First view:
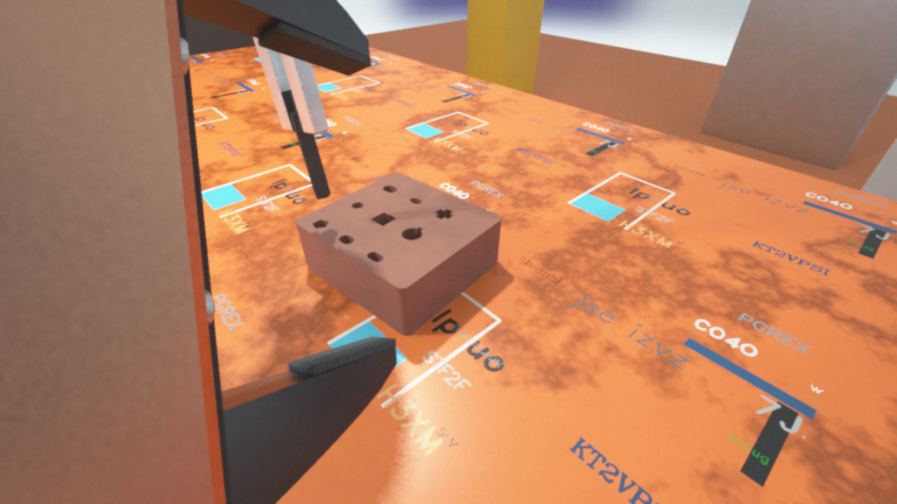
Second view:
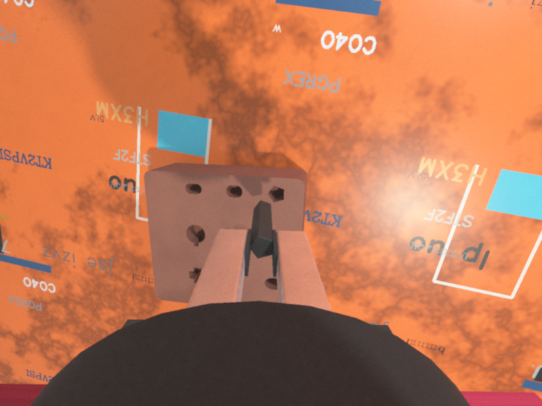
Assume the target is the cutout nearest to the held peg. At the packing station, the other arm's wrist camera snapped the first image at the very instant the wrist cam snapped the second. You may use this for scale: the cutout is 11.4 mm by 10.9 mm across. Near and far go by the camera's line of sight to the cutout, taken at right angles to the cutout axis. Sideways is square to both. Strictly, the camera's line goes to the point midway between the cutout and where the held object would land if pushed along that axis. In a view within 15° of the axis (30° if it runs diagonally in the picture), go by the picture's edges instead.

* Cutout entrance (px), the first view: x=320, y=224
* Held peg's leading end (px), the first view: x=323, y=196
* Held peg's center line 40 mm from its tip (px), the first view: x=305, y=137
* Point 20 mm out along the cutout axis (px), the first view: x=315, y=199
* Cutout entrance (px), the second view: x=276, y=194
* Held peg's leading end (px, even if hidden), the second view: x=263, y=208
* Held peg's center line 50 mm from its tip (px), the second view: x=262, y=242
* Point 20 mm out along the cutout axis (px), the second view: x=271, y=202
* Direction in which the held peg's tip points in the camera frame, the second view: [-0.01, -0.30, 0.95]
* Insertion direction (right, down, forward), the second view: [0.16, -0.28, 0.95]
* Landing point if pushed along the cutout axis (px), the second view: x=269, y=199
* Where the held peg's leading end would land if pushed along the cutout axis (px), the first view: x=329, y=224

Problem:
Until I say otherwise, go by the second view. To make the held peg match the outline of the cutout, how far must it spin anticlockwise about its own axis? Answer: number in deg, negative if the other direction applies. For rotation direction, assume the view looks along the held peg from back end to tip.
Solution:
1

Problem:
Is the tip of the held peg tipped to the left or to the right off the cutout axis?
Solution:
Left

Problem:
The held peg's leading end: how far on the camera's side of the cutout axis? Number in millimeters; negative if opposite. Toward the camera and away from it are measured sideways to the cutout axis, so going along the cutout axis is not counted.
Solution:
-5.5

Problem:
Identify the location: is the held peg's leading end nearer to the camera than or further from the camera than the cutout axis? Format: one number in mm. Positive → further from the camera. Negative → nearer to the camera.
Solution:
5.5

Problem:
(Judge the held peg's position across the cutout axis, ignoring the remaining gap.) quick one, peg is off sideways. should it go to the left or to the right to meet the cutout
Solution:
to the right

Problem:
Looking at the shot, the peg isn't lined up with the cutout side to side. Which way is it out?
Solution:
Left
